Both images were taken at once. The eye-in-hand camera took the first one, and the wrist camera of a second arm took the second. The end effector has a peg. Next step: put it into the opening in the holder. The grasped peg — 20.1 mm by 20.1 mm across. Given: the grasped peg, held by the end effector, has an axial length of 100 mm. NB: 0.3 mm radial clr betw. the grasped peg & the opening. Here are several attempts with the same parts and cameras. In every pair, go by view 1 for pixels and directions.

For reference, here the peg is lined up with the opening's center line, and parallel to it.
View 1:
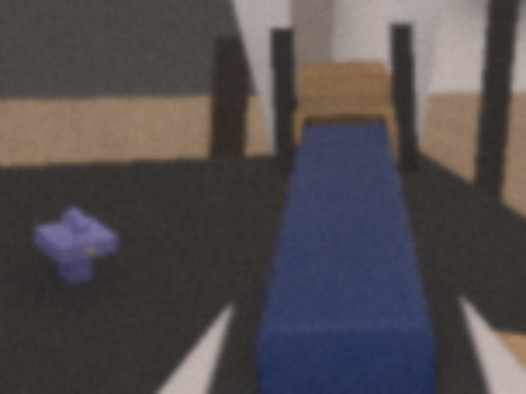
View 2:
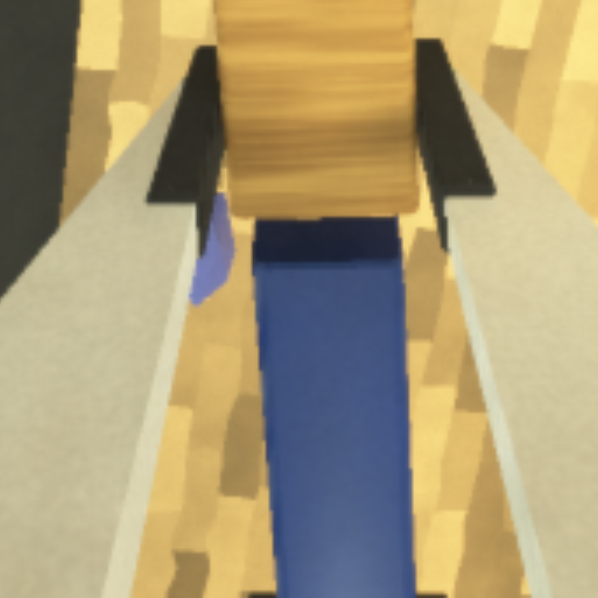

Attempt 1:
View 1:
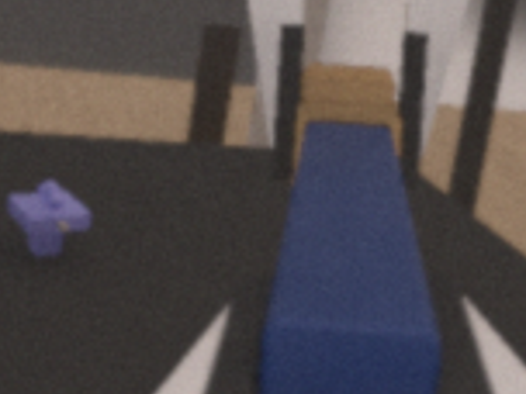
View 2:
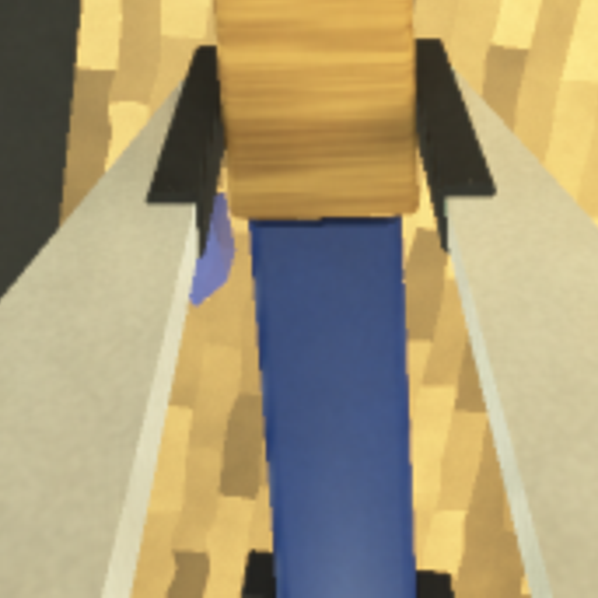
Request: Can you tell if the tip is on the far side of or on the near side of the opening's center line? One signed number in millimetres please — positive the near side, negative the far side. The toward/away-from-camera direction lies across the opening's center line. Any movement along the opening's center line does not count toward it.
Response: 0.0

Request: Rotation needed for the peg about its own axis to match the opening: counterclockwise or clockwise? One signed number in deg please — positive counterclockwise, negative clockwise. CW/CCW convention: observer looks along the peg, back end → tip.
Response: 0.0

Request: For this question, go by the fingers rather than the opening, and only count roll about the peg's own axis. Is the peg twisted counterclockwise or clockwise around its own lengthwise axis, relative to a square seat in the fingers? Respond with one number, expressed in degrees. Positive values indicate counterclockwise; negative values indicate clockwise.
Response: -6.3

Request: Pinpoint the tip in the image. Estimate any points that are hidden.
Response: (345, 166)

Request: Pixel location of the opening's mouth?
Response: (346, 164)

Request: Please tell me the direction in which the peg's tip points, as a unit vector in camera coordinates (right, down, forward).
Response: [0.05, -0.11, 0.99]

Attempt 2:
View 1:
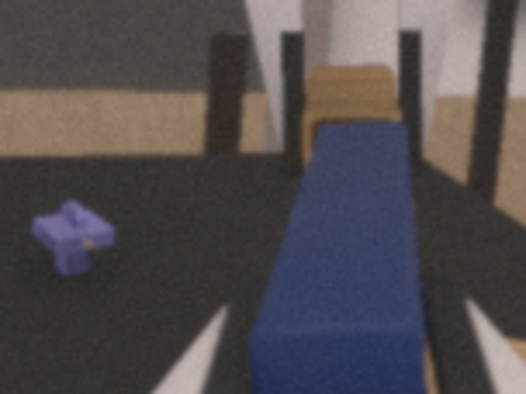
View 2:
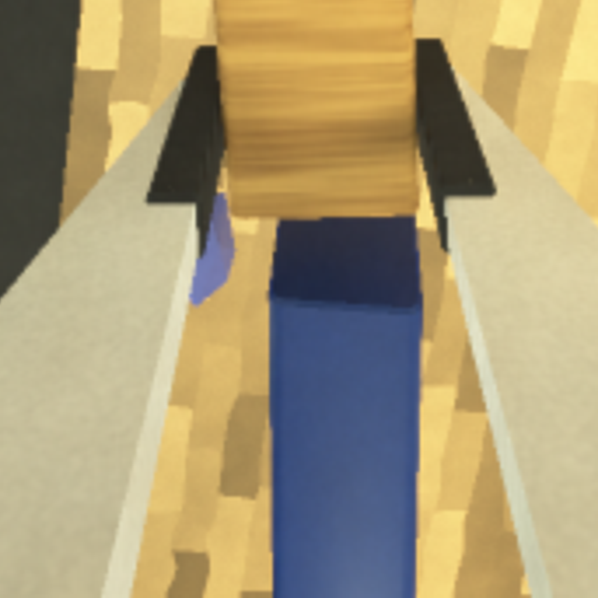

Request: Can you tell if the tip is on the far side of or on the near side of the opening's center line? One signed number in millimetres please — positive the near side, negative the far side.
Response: +2.1

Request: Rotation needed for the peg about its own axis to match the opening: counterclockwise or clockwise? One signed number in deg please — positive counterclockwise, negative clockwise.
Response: -3.6

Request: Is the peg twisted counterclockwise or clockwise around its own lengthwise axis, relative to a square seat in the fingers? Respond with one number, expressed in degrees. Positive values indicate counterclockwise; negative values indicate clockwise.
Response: +1.9

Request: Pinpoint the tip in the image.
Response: (364, 164)

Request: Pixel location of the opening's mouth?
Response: (352, 159)

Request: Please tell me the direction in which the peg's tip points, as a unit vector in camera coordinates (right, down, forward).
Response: [0.10, -0.11, 0.99]

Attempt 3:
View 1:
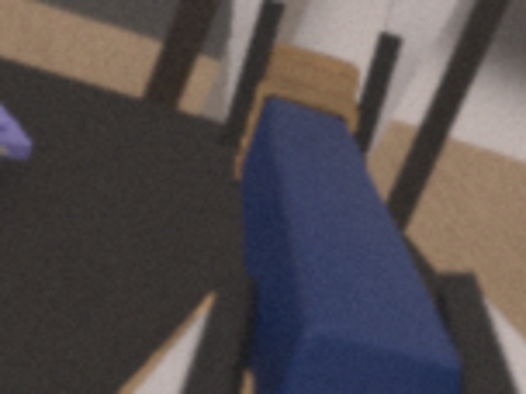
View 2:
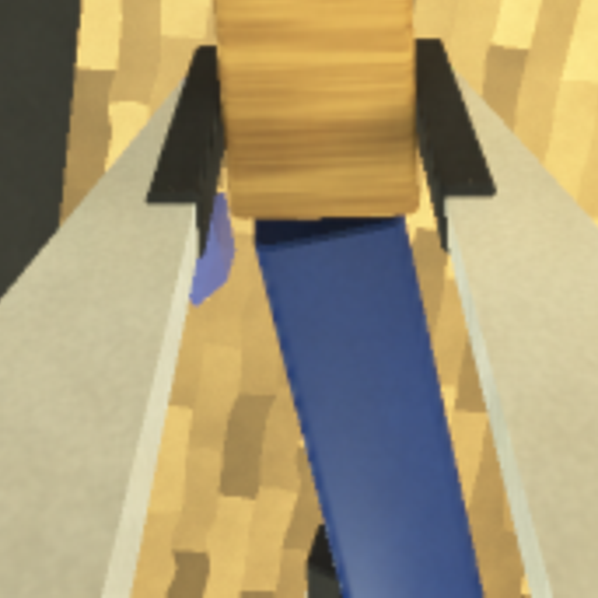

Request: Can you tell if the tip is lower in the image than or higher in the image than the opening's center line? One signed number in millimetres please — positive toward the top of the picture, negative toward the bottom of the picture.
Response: +0.2

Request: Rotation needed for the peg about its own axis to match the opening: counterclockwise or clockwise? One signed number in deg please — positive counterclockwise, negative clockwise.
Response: +3.4

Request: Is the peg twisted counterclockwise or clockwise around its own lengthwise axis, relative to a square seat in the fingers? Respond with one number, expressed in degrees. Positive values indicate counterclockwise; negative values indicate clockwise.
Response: -23.1

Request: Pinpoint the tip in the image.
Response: (293, 148)

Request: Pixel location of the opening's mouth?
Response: (295, 145)

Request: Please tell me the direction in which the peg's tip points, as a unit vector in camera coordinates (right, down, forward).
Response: [-0.09, -0.17, 0.98]

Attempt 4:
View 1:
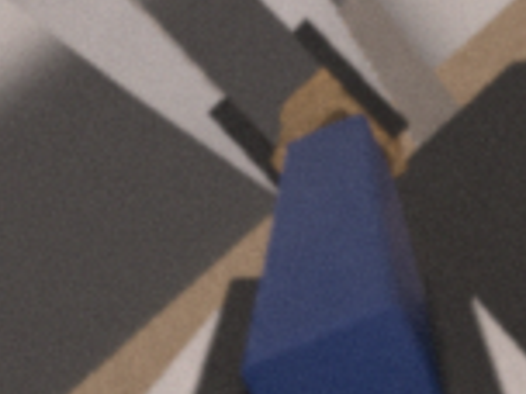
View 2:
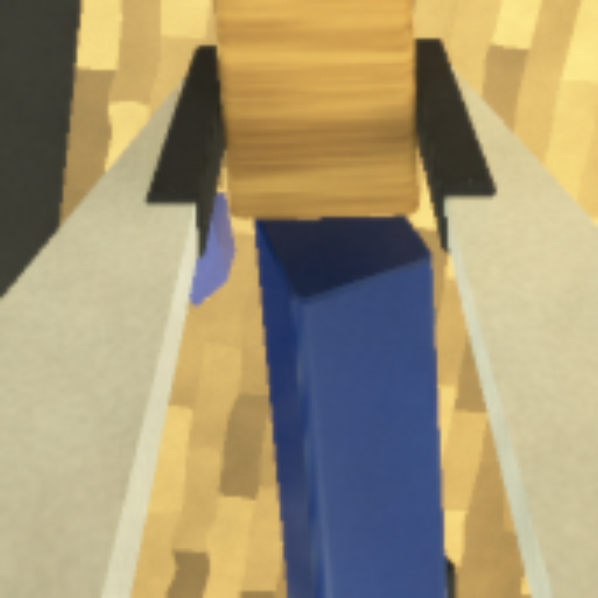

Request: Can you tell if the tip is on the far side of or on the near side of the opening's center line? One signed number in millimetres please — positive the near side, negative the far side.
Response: +2.1

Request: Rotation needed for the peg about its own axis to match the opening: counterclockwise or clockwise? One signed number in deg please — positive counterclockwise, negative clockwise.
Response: +20.7

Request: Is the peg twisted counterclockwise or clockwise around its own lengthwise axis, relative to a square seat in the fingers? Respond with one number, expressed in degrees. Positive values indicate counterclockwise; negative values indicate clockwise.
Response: +20.5

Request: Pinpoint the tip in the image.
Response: (340, 166)

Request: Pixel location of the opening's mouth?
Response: (339, 163)

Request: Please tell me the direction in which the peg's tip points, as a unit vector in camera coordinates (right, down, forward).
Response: [0.03, -0.11, 0.99]

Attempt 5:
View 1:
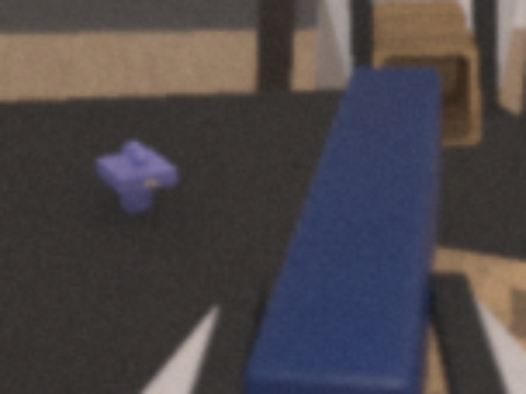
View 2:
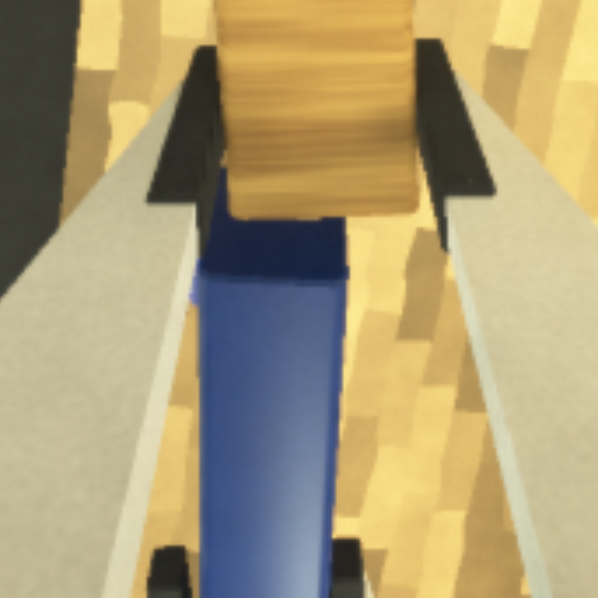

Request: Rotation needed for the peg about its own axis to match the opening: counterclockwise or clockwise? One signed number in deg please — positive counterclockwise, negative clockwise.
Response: 0.0

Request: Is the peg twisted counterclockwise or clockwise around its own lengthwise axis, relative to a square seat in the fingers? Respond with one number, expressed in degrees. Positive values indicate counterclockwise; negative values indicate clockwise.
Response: +0.8

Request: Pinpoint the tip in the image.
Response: (396, 108)

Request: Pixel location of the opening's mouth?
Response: (426, 97)

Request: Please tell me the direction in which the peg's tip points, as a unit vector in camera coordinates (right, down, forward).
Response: [0.18, -0.30, 0.94]
